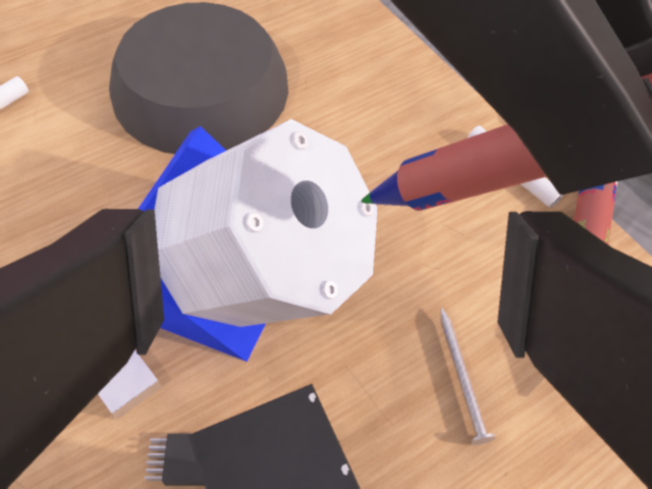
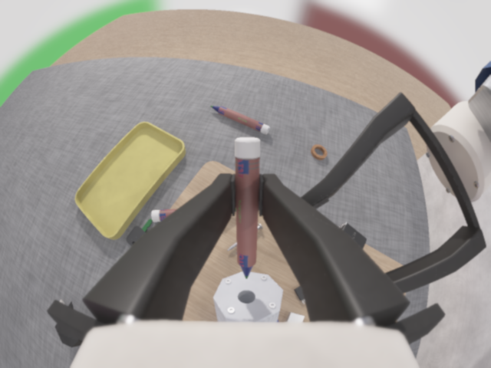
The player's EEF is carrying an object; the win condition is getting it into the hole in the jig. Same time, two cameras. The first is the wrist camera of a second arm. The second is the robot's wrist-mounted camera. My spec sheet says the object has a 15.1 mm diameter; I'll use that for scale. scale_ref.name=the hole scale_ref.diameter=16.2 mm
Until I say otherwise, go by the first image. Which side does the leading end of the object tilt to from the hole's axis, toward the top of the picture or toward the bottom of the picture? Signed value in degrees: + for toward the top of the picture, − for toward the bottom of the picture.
0

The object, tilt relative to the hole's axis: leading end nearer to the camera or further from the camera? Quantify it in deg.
0°

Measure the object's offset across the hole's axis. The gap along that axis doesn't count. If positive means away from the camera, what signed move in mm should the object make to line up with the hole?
-2 mm

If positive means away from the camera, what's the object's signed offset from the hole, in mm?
+2 mm

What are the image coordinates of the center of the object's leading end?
[362, 200]

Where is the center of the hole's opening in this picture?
[310, 204]

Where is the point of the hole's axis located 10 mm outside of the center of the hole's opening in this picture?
[330, 197]

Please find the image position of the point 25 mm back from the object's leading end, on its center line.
[426, 181]

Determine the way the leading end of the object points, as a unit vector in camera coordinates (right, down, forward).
[-0.66, 0.17, 0.73]

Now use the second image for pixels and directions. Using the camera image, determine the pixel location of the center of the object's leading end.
[246, 278]

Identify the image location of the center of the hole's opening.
[246, 296]

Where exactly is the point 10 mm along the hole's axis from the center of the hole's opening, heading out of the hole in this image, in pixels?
[246, 289]

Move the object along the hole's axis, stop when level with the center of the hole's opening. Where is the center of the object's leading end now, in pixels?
[246, 292]

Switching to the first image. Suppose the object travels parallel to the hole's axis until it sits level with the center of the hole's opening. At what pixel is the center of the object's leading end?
[318, 214]

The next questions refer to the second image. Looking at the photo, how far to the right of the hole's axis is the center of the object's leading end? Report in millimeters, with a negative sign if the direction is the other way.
0
